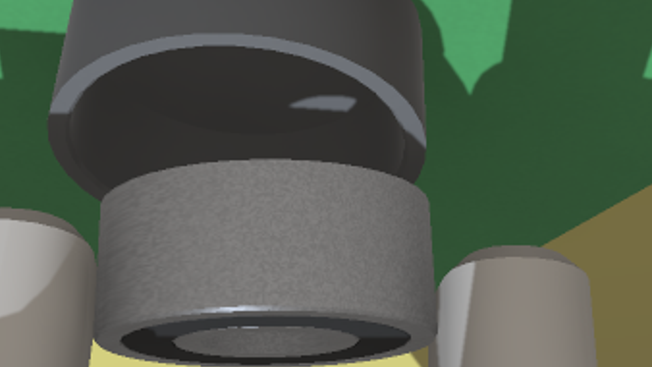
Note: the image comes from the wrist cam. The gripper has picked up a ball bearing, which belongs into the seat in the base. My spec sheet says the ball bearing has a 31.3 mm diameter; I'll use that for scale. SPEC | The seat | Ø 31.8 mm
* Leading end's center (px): [265, 211]
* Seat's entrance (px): [236, 150]
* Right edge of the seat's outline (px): [402, 162]
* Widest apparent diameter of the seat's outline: 335 px
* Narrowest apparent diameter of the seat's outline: 181 px
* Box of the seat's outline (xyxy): [69, 48, 404, 231]
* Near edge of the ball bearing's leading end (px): [274, 159]
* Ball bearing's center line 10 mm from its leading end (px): [265, 316]
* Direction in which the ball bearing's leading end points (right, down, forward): [-0.01, -0.91, 0.42]
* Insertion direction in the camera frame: [0.04, -0.78, 0.63]
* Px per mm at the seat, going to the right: 10.5
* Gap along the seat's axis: 4 mm
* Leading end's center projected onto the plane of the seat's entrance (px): [267, 175]
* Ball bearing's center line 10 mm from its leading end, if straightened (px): [259, 308]
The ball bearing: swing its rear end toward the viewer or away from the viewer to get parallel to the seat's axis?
Toward
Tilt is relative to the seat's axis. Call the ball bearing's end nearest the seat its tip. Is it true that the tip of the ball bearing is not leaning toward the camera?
No
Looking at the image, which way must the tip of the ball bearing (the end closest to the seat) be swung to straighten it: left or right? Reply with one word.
right
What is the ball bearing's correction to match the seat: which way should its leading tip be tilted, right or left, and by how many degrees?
Right, 4 degrees
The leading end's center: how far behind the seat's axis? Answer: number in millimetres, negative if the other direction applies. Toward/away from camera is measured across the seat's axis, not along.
4
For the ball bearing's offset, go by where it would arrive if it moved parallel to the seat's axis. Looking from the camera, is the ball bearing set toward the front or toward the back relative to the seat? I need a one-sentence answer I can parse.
It is set toward the back.
